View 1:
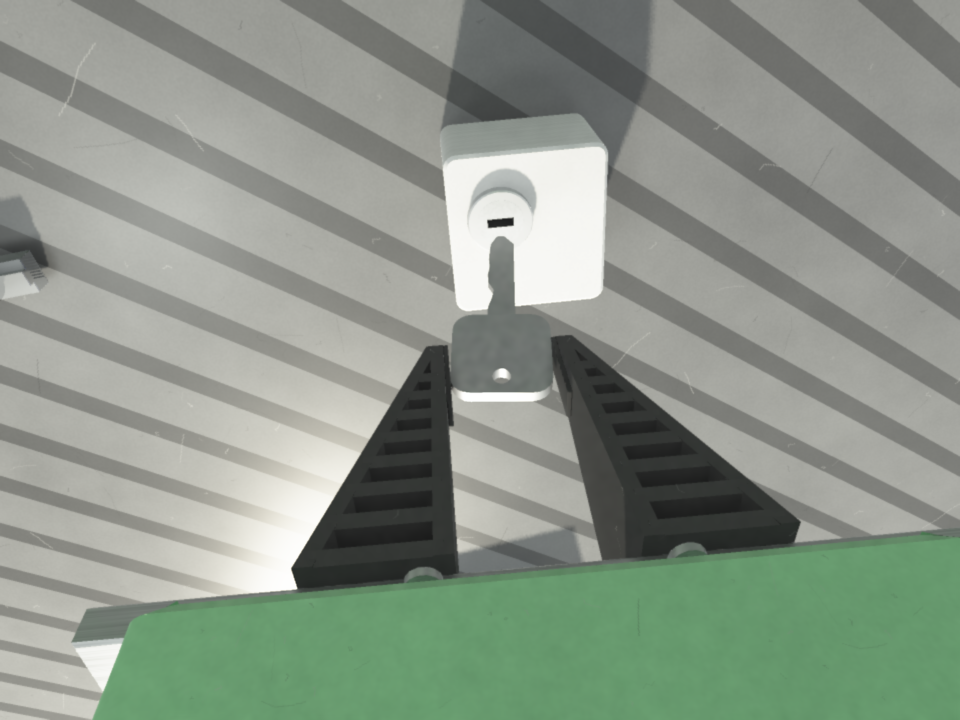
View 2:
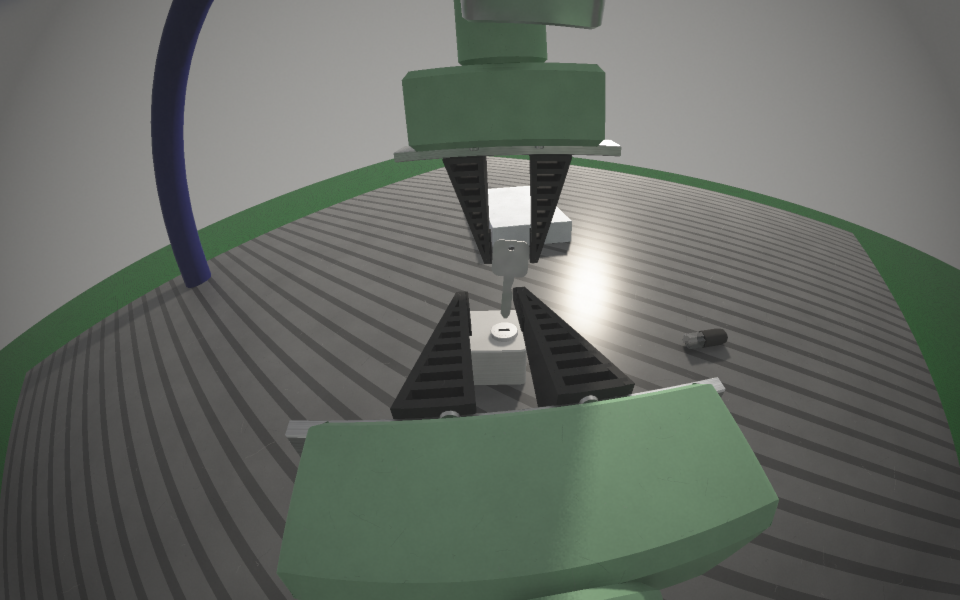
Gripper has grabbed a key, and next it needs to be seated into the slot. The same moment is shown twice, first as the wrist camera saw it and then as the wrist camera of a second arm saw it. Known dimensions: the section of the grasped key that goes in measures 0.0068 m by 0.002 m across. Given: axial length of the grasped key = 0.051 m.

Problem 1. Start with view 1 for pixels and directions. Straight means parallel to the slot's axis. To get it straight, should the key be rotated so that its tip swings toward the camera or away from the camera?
Away from the camera

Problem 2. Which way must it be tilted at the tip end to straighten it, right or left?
left

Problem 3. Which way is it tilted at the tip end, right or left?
right

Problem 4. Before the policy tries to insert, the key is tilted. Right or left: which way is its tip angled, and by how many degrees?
Right, 9 degrees

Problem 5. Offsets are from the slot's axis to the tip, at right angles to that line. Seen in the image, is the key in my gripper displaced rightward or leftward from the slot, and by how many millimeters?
Leftward, 1.1 mm

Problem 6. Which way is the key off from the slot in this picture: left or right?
left
